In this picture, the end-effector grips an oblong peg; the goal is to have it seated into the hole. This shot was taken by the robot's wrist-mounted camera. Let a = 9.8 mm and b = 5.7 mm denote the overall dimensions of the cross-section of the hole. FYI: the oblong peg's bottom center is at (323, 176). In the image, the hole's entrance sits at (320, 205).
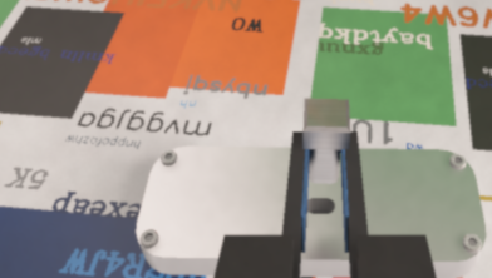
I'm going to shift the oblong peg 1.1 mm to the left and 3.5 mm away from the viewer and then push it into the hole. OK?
No. Tilt the oblong peg's tail end 2° to the left and 8° toward the viewer, pivoting on its bottom. Then make that move, and push it straight in.
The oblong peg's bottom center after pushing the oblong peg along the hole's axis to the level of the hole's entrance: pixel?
(323, 215)
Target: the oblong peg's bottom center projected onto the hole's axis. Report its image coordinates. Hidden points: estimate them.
(319, 166)
